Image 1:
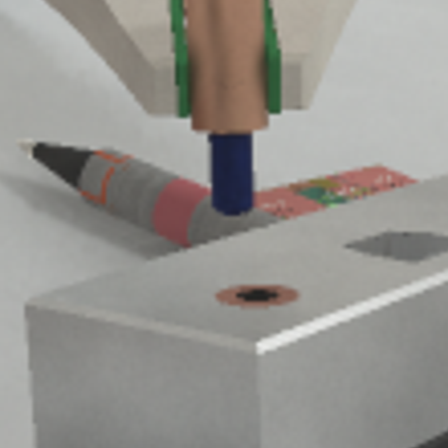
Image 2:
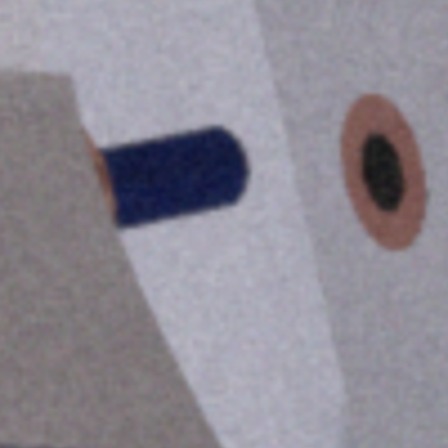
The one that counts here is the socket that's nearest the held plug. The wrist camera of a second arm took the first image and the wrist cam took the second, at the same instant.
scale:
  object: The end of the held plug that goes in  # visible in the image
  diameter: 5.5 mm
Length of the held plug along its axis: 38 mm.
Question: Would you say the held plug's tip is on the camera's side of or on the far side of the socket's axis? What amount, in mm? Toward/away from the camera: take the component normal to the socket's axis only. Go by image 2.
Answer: camera's side, 1.2 mm
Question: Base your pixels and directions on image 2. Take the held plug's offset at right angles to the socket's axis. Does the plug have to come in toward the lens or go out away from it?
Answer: out
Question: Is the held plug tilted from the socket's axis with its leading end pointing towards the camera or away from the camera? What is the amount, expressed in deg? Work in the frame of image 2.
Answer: 0°
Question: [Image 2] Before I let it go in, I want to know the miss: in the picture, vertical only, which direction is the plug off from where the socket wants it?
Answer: Up
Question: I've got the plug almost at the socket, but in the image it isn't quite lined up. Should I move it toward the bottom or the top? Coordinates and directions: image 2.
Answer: bottom
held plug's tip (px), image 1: (233, 212)
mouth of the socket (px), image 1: (257, 295)
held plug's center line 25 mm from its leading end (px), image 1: (224, 17)
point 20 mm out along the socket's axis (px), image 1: (252, 144)
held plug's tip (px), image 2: (236, 163)
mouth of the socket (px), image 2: (382, 172)
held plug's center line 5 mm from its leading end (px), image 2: (168, 177)
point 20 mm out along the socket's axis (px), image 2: (120, 230)
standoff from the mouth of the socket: 11.5 mm
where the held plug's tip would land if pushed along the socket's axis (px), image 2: (382, 132)
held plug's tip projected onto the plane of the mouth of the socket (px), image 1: (236, 298)
